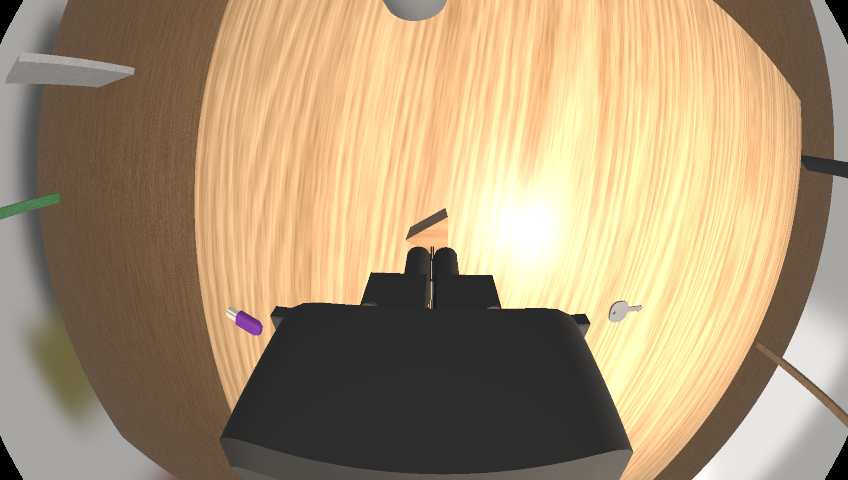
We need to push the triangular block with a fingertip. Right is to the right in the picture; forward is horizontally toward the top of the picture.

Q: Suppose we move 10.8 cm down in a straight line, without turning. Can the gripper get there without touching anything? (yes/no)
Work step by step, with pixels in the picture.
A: Path of the gripper's tip: (431, 259) to (432, 217)
Height above the table: 11.9 cm to 1.1 cm
After 7.4 cm, a finger hits the triangular block at (432, 235).
Answer: no
